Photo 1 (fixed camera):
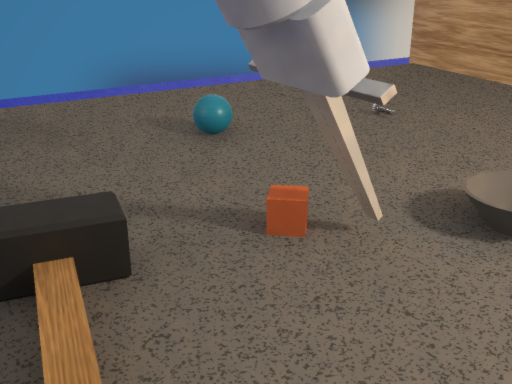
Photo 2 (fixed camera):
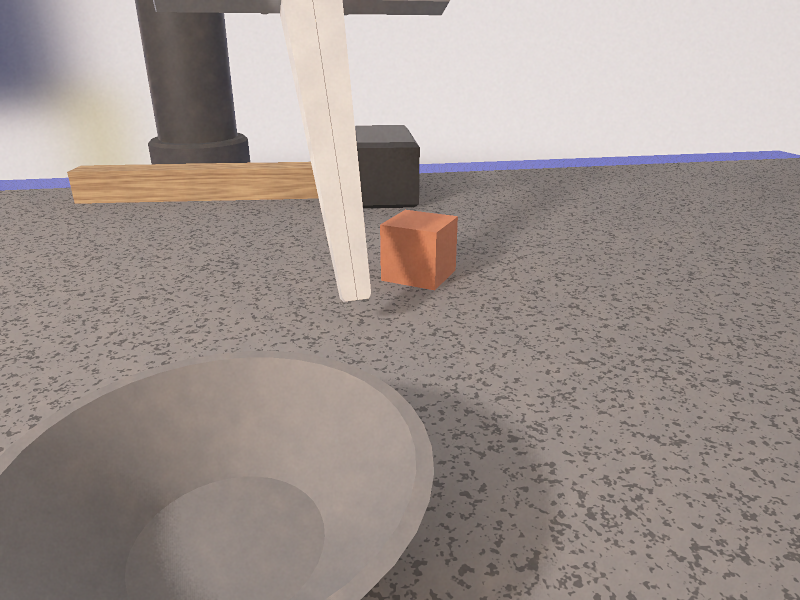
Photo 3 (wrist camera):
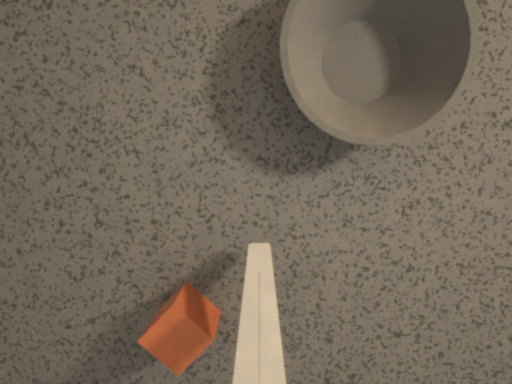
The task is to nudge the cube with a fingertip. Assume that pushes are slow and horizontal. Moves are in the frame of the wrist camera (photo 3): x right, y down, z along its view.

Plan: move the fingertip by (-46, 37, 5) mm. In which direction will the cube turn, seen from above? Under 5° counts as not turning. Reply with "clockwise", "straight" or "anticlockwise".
anticlockwise
